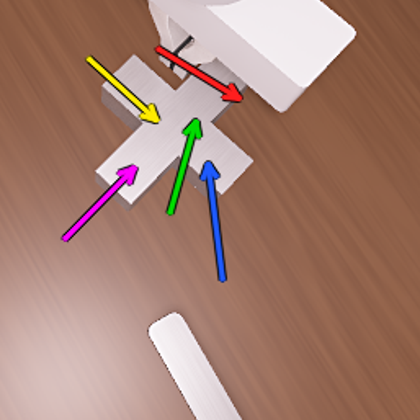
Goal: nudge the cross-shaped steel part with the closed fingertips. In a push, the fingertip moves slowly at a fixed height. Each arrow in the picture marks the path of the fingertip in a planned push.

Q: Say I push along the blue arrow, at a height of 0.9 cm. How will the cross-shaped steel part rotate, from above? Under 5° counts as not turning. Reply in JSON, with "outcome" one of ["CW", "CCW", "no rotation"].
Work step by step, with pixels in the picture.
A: The push goes from [222, 279] to [208, 164].
In the picture, it goes mostly up.
The center of mass is at [173, 130].
The push's line passes right of the center of mass.
Pushing up, right of the center of mass, turns it counterclockwise.
Answer: {"outcome": "CCW"}
